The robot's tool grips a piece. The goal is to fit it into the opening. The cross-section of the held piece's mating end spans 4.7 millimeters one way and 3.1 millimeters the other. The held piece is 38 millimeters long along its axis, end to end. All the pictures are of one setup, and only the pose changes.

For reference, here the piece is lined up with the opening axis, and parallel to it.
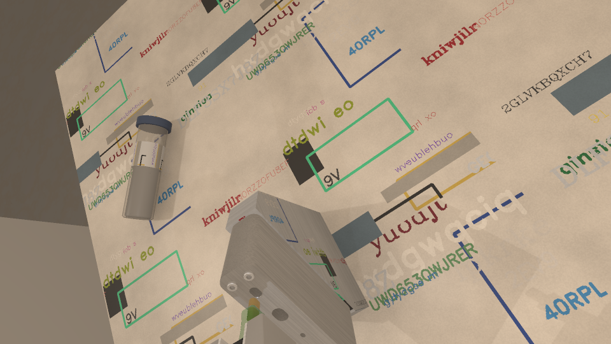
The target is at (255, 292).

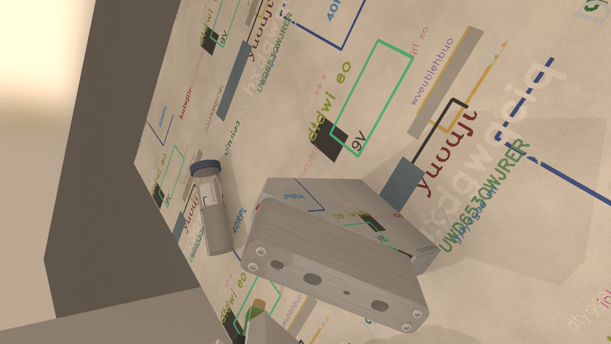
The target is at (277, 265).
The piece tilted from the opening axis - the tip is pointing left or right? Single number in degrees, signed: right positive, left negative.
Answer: 0
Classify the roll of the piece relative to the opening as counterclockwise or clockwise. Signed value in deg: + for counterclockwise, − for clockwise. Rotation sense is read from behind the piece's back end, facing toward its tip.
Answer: -2
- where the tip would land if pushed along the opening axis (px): (263, 283)

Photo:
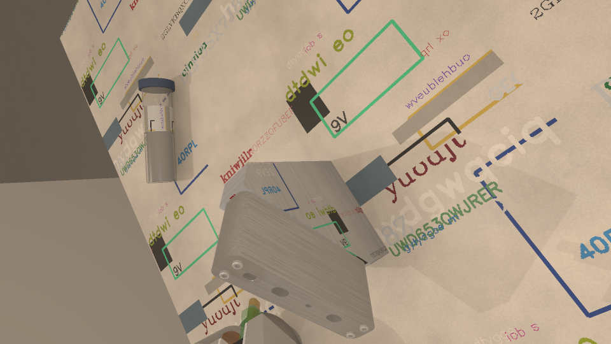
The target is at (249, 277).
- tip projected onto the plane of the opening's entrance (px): (256, 284)
